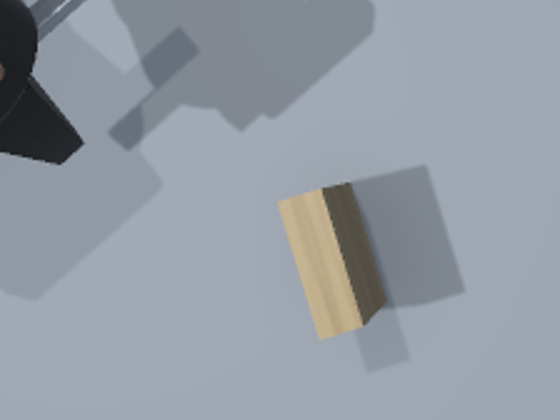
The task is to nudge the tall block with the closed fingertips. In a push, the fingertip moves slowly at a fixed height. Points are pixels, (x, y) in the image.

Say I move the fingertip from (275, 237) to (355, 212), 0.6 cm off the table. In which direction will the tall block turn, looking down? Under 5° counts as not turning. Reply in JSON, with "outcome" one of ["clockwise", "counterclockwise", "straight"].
{"outcome": "clockwise"}
